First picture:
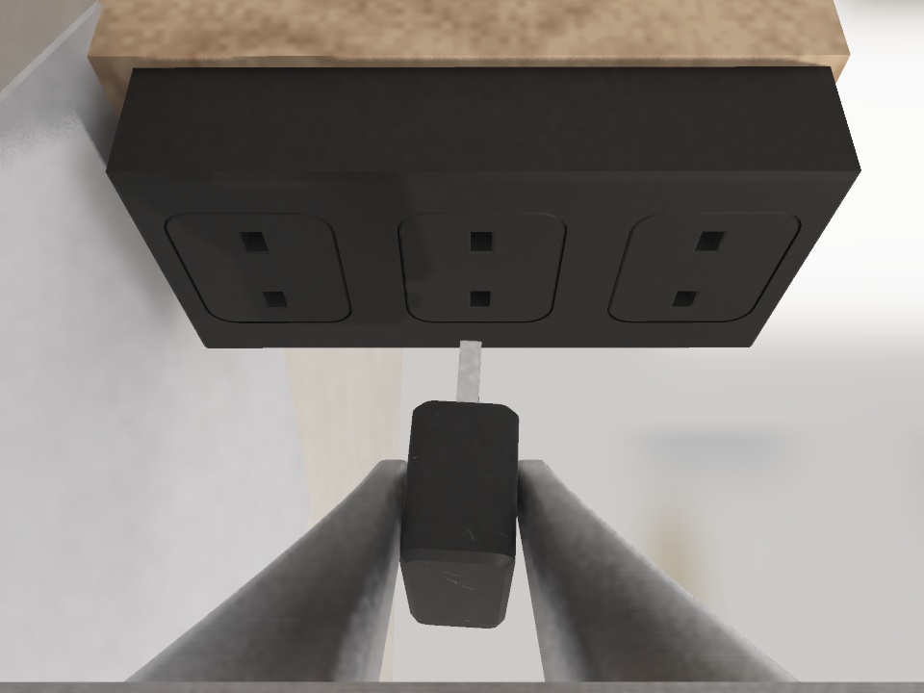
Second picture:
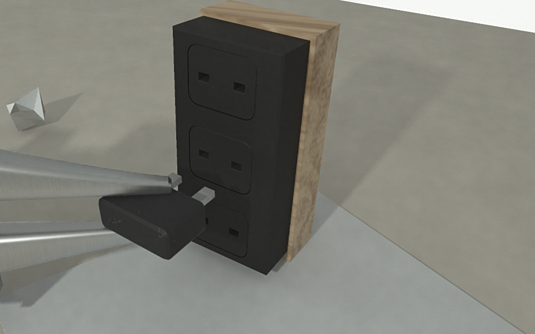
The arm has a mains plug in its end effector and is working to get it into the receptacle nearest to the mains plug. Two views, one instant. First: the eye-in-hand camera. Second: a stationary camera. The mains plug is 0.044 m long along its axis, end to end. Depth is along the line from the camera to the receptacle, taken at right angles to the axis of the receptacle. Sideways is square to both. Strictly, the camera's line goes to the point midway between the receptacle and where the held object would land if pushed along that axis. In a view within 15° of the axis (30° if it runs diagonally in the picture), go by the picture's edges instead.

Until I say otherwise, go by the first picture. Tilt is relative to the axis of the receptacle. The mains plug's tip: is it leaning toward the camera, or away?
away
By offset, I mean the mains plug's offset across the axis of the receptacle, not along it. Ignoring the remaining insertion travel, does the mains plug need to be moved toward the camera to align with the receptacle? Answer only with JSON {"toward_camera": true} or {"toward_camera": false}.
{"toward_camera": true}
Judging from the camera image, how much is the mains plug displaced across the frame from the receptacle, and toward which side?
2.4 mm toward the left
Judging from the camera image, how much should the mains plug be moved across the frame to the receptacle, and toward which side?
2.4 mm toward the right
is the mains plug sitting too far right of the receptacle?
no
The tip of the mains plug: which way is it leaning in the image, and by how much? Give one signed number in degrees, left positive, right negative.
-3°
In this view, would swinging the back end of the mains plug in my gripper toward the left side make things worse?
Yes
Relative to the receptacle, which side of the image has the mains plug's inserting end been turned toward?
Right
